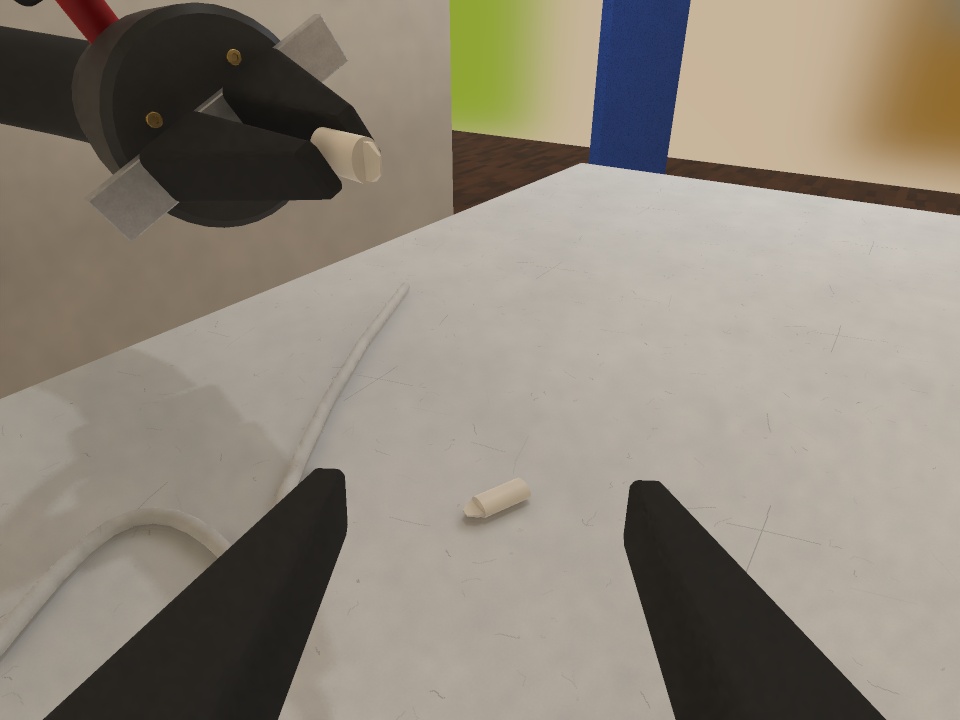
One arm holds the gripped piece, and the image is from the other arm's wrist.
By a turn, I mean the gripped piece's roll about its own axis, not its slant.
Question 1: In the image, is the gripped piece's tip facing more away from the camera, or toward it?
Toward
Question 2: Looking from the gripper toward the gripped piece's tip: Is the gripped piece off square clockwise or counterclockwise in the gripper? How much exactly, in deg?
30 degrees counterclockwise
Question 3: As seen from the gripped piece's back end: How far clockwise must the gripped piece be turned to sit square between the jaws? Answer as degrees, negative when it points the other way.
30
